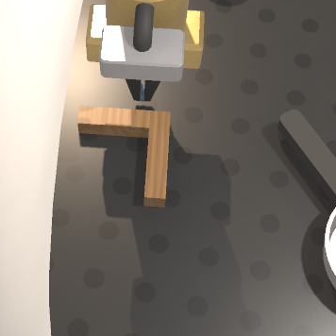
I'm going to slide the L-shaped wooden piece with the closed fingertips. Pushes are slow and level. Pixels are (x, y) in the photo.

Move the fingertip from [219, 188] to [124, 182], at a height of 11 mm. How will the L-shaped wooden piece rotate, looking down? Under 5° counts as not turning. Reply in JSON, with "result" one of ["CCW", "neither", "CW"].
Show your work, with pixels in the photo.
In the photo, it goes mostly left.
The center of mass is at [138, 142].
The push's line passes below the center of mass.
Pushing left, below the center of mass, turns it clockwise.
Answer: {"result": "CW"}
